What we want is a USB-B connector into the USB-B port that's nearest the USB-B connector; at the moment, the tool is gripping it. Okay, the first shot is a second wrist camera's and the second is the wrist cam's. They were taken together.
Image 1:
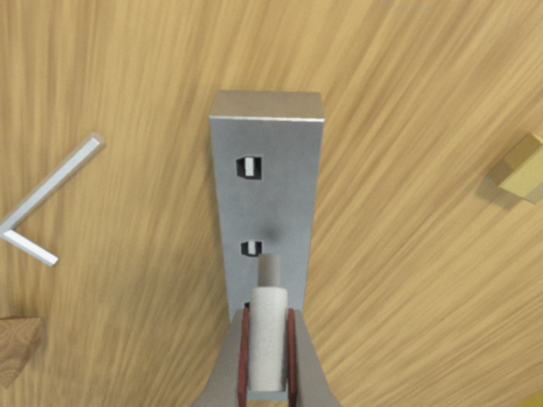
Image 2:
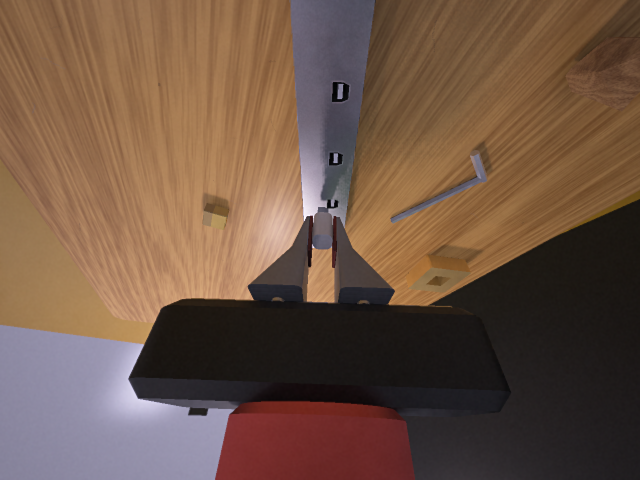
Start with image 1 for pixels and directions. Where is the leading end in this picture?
(269,257)

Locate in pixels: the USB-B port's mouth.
(251,249)

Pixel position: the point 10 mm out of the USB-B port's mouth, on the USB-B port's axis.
(249,270)

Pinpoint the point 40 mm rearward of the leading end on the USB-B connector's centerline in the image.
(267,385)

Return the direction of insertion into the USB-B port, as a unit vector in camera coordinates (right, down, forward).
[0.04, -0.63, 0.78]

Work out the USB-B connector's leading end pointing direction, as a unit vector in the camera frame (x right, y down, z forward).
[0.01, -0.87, 0.49]

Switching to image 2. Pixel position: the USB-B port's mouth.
(332,203)

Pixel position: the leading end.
(323,212)

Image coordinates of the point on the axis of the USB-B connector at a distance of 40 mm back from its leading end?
(322,240)

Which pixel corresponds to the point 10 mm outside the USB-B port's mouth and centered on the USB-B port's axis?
(333,214)

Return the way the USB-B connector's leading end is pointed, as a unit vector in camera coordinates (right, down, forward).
[0.02, -0.49, 0.87]

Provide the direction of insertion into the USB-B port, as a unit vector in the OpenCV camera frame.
[0.00, -0.78, 0.63]

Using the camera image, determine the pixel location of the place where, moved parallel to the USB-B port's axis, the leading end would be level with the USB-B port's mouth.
(323,206)

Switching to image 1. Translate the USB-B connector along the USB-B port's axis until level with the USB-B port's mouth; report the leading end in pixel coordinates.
(269,245)

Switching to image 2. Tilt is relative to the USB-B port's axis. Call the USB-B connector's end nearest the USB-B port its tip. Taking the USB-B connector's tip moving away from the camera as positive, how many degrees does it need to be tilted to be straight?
-22°

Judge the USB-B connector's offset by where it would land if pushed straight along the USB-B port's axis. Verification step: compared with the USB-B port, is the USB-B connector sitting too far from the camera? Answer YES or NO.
YES

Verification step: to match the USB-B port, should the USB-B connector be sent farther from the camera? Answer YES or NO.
NO
